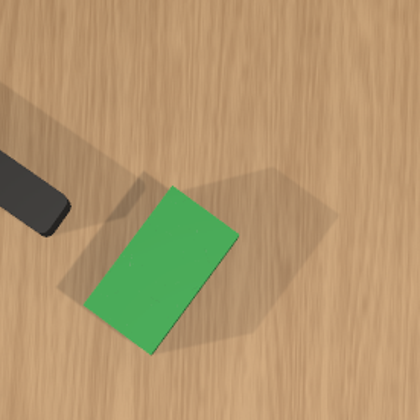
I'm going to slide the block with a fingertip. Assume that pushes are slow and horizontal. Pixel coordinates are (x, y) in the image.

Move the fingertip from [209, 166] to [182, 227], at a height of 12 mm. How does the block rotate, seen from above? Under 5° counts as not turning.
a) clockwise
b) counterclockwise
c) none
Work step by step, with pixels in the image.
In the image, it goes mostly down.
The center of mass is at [162, 271].
The push's line passes through the center of mass.
Pushing down, through the center of mass, slides it with almost no turn.
Answer: c
